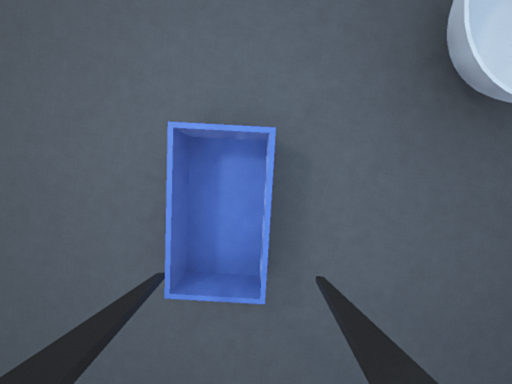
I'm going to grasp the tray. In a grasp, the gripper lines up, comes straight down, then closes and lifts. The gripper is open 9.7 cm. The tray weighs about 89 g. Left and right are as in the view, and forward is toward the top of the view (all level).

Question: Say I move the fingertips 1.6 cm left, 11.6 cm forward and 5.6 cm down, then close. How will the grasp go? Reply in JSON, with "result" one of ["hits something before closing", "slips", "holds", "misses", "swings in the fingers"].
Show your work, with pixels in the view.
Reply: Open fingertips: (170, 114) and (283, 116)
Their height above the table: 1.6 cm
Way in: clear.
Between the pads: nothing. They close 1.0 cm to the side of it.
Answer: {"result": "misses"}

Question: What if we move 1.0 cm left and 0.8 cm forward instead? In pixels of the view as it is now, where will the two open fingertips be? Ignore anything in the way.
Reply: (148, 262) and (300, 266)

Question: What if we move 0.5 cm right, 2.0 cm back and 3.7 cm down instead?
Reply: (191, 276) and (309, 279)
